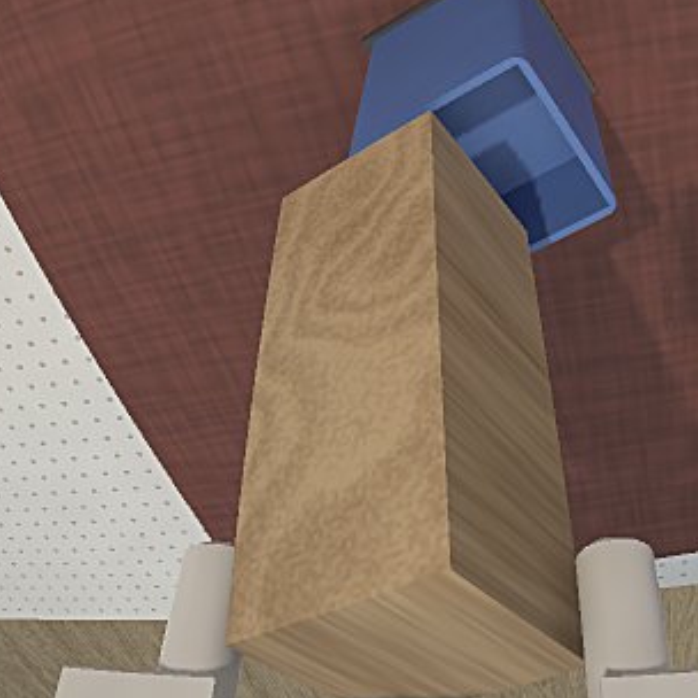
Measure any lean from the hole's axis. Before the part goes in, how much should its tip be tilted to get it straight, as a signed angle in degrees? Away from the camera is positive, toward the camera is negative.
+4.9°

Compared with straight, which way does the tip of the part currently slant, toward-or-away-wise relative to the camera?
Toward the camera

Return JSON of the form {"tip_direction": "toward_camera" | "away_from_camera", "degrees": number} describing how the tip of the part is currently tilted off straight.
{"tip_direction": "toward_camera", "degrees": 4.9}

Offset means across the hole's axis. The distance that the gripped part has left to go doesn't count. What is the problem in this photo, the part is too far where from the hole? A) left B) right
A

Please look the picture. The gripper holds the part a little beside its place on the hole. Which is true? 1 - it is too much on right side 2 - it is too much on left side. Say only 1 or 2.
2

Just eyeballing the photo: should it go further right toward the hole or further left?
It should go further right.

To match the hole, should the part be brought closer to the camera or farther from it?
Farther

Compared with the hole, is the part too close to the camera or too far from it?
Too close

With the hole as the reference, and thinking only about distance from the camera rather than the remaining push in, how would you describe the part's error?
Closer to the camera than the target

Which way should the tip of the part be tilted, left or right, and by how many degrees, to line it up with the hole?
Right, 3.1 degrees

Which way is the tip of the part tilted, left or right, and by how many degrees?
Left, 3.1 degrees

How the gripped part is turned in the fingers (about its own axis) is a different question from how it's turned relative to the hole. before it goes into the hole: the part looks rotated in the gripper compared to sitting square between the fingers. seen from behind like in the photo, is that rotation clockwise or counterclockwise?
counterclockwise

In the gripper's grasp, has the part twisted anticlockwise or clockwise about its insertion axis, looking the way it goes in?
Anticlockwise

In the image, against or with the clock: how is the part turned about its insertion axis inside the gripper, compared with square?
against the clock
